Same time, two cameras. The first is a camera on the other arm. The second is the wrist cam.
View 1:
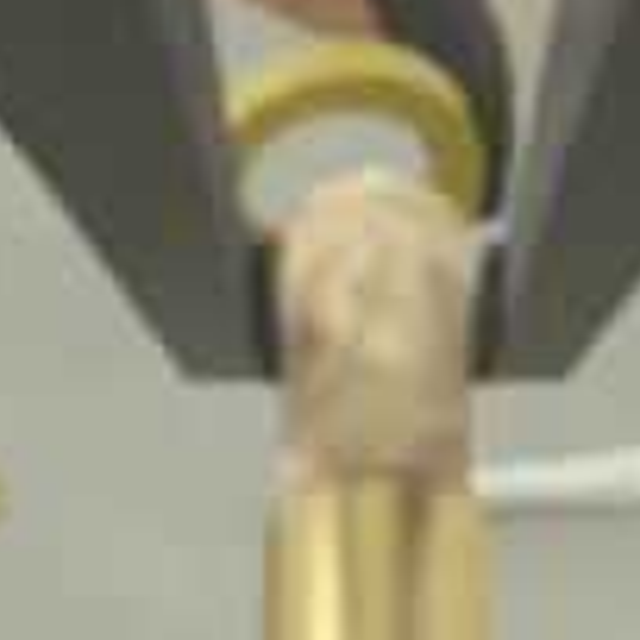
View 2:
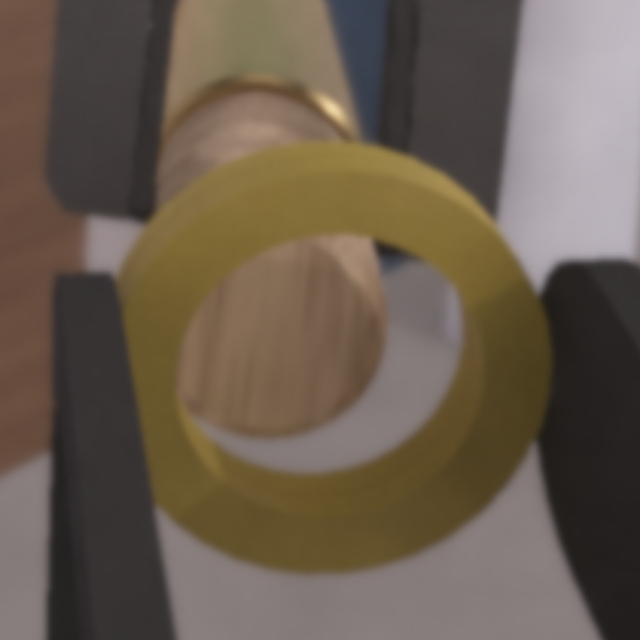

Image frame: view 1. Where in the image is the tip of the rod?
[375, 224]
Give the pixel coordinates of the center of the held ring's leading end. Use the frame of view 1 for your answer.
[340, 194]
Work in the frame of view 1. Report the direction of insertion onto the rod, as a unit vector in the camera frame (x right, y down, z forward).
[0.00, 0.85, -0.53]
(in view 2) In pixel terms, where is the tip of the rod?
[262, 327]
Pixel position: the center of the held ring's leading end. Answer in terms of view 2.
[314, 339]
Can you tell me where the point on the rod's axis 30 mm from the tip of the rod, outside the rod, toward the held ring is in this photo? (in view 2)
[270, 537]
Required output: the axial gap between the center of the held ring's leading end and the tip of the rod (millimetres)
3.0 mm
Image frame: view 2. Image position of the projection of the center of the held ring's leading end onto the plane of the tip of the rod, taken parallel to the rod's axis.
[312, 323]
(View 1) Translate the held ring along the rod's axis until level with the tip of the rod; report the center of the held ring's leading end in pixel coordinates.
[340, 218]
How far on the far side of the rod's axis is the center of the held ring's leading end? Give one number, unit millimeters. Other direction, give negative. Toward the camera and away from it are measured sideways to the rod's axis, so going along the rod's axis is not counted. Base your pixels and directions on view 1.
-0.8
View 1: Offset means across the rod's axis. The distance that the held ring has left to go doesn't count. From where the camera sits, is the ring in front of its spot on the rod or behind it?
in front
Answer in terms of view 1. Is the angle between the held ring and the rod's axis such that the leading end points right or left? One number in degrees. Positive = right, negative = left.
10
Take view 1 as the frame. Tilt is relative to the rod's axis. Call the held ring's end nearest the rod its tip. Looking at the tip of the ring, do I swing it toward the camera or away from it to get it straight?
Away
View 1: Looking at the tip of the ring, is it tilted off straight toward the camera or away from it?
Toward
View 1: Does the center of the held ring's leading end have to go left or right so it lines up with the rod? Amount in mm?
right, 3.2 mm
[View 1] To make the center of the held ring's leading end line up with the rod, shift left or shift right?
right
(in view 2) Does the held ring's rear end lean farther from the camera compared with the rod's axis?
yes
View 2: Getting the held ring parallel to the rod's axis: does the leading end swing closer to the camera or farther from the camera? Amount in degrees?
farther, 9 degrees
